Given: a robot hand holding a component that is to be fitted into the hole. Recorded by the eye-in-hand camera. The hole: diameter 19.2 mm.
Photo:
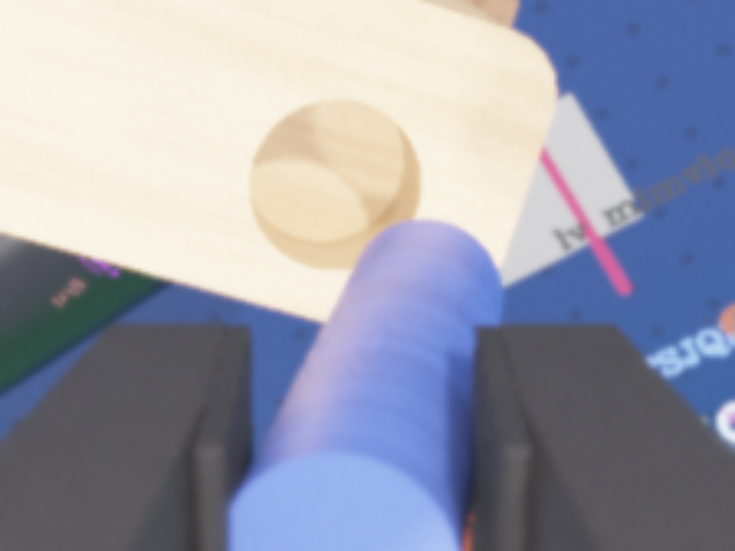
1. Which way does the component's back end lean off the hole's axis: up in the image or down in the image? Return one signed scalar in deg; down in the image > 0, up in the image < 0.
-1

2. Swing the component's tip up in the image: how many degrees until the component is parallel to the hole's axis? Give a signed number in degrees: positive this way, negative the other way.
+1

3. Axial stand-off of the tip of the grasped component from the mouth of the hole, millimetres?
Can't tell exactly from nearly end-on: probably 18 to 38 mm. A side view would settle it.
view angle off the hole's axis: 13 degrees
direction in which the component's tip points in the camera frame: [0.11, -0.28, 0.95]

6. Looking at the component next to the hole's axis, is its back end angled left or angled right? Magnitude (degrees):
13 degrees left

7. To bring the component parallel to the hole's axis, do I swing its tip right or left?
left
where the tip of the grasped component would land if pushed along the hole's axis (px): (388, 230)
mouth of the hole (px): (335, 186)
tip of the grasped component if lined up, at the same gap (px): (365, 243)
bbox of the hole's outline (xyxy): [248, 99, 422, 270]

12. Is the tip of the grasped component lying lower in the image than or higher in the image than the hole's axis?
lower

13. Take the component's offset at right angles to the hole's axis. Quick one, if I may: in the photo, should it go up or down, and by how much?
Up, 5.1 mm
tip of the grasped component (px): (426, 293)
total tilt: 13 degrees
